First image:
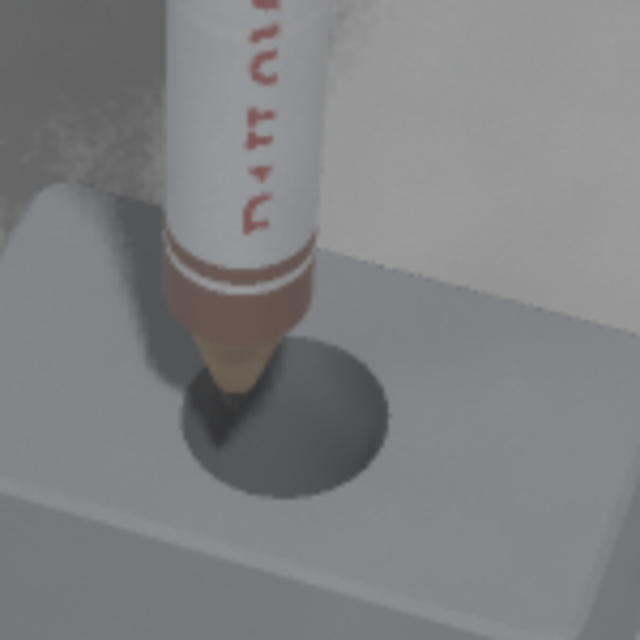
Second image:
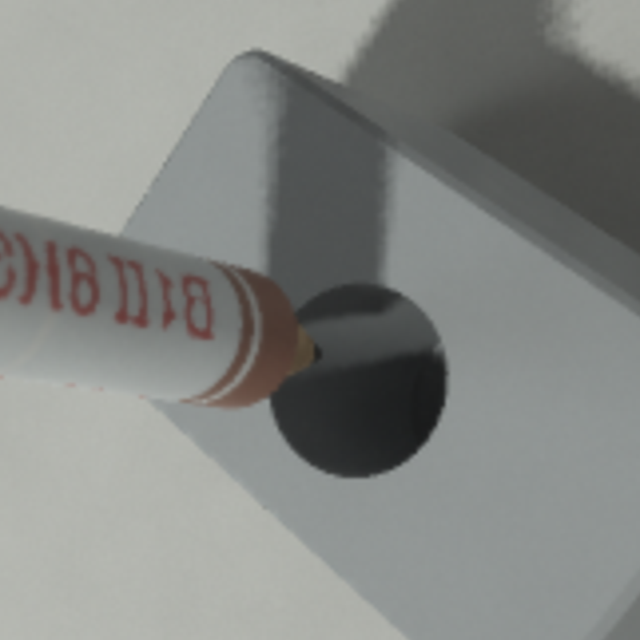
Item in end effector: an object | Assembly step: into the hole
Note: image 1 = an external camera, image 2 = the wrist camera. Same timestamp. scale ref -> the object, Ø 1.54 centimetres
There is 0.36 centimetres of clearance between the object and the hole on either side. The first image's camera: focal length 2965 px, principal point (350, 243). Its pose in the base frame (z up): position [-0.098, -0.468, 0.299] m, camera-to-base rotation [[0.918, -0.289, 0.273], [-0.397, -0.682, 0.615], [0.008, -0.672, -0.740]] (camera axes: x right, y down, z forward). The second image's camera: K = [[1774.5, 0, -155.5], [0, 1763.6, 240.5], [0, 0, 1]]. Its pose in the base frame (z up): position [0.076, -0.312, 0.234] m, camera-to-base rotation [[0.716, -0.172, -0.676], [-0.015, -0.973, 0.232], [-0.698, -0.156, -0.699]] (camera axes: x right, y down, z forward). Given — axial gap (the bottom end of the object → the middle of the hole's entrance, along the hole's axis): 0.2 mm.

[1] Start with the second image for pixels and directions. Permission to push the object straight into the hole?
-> No. Tilt the object's tail end 3 deg further from the camera, pivoting on its leading end. Move the object 5 mm nearer to the camera. Then push it straight in.
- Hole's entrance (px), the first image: (285, 415)
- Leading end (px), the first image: (234, 404)
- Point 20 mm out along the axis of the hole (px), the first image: (283, 293)
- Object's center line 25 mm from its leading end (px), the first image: (240, 250)
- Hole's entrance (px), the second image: (354, 379)
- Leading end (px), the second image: (316, 354)
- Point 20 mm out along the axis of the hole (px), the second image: (261, 361)
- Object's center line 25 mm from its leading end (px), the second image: (204, 332)
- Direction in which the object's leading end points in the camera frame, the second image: [0.67, 0.14, 0.73]
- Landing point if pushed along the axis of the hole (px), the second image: (317, 354)
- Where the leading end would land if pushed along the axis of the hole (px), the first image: (234, 405)

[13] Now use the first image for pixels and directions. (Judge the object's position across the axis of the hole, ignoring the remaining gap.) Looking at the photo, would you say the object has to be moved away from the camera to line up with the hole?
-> No

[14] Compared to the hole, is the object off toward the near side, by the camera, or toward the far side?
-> Toward the far side, 2 mm.
